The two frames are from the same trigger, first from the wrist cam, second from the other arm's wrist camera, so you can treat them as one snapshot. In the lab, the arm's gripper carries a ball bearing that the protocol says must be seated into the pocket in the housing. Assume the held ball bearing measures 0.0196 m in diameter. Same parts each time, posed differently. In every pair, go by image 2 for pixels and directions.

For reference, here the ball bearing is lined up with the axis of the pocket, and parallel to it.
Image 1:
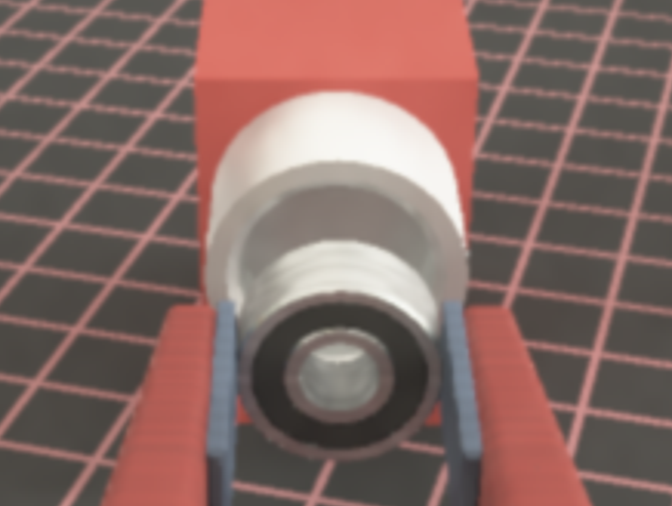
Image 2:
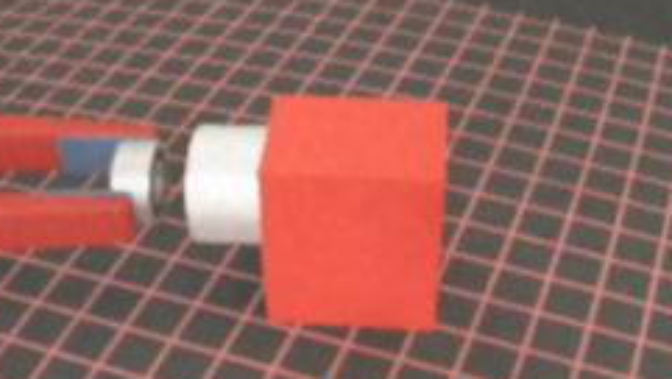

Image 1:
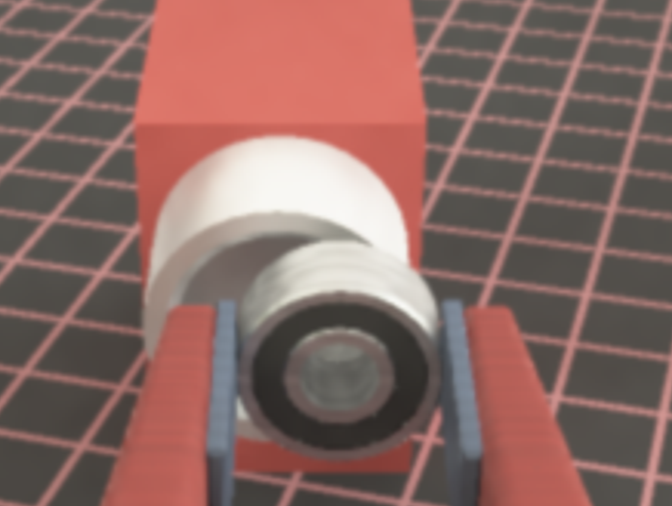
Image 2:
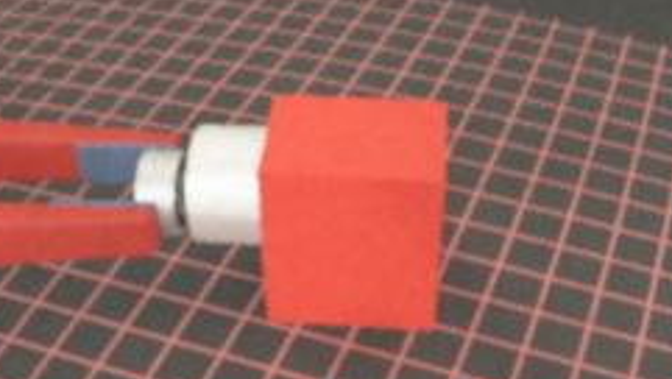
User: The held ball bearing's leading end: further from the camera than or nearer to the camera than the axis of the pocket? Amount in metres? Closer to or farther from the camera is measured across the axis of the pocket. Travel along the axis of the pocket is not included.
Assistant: nearer, 0.006 m

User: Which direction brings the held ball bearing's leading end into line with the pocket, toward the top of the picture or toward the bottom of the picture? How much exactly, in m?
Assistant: up, 0.002 m

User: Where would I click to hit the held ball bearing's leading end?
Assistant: (183, 193)

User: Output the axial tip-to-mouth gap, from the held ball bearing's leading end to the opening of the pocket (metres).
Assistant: 0.003 m
